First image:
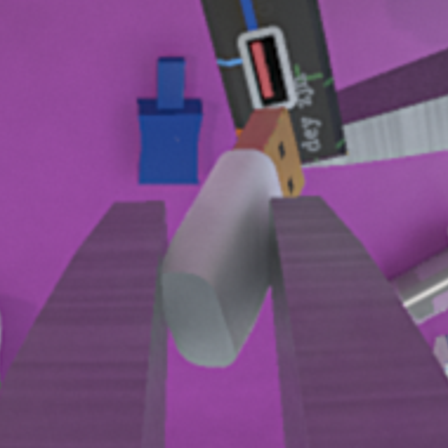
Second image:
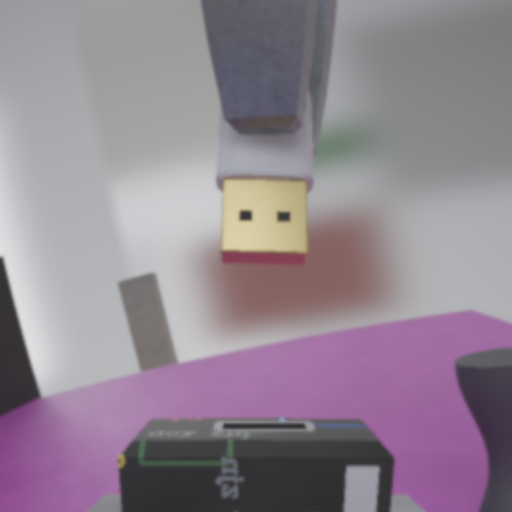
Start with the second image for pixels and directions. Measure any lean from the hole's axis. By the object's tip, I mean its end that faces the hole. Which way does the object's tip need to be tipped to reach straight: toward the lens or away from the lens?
Away from the lens, by 19°.
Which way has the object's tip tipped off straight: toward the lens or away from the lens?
Toward the lens, by 19°.
